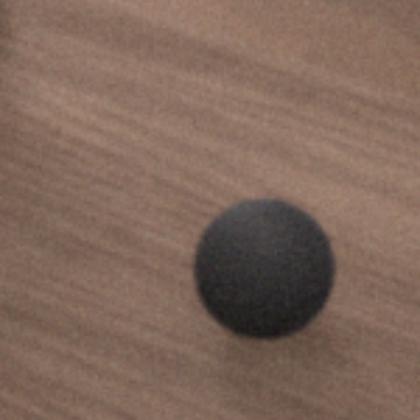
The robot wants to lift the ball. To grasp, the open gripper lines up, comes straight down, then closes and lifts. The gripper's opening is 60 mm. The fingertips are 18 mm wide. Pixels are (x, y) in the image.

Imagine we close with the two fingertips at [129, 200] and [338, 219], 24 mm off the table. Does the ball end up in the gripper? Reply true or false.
false
